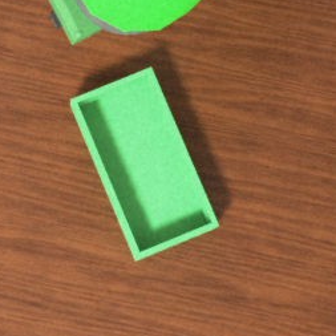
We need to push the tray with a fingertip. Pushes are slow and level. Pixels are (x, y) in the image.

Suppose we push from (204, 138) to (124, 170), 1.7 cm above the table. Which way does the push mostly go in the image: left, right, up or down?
left

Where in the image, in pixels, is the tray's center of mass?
(143, 165)

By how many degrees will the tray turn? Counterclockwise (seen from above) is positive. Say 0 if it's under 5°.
0
